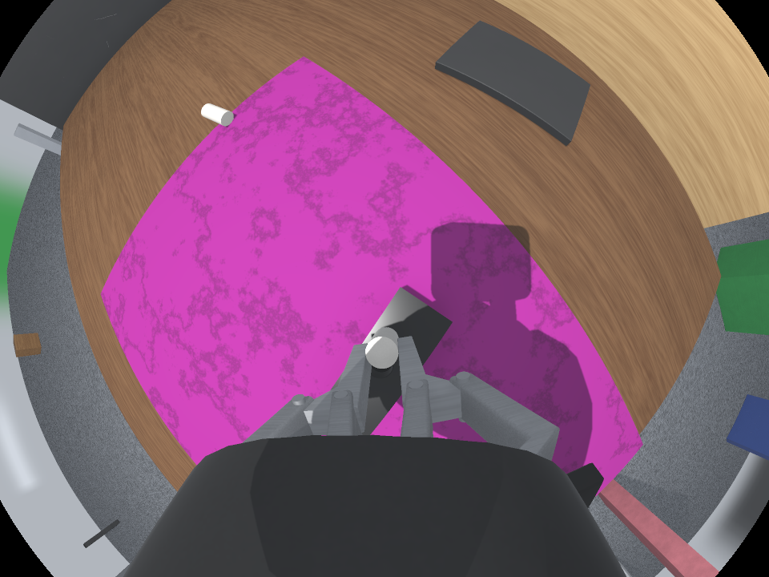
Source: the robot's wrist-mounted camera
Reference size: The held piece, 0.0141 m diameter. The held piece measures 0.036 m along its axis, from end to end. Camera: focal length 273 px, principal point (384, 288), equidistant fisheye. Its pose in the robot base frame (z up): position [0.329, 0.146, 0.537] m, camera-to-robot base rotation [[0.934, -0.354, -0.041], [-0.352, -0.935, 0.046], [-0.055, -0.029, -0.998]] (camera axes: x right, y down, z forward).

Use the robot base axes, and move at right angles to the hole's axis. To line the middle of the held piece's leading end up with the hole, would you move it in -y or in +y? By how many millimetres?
13.6 mm -y

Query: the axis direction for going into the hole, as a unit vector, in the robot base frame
[0.00, 0.00, -1.00]

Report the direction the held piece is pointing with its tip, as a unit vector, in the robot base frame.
[0.00, 0.00, -1.00]

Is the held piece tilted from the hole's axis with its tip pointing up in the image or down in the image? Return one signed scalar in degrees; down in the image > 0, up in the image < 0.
0

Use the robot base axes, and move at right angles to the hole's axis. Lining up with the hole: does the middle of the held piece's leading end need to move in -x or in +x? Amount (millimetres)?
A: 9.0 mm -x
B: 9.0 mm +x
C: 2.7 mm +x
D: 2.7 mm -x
A

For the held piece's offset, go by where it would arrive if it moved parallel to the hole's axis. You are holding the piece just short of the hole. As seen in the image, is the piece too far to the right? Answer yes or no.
Yes

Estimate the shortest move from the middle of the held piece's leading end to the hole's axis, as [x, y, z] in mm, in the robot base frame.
[-9.0, -13.6, 0.0]

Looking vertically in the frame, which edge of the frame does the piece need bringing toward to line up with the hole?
The bottom edge
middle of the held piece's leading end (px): (386, 339)
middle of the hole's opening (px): (380, 365)
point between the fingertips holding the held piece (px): (384, 351)
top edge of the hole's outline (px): (379, 353)
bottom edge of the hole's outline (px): (380, 377)
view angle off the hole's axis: 15°
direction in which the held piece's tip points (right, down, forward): [0.06, 0.03, 1.00]
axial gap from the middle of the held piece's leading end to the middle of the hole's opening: 2.4 mm
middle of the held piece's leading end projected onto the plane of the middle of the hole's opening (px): (386, 338)
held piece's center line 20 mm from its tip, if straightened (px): (384, 346)
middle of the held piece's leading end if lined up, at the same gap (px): (379, 366)
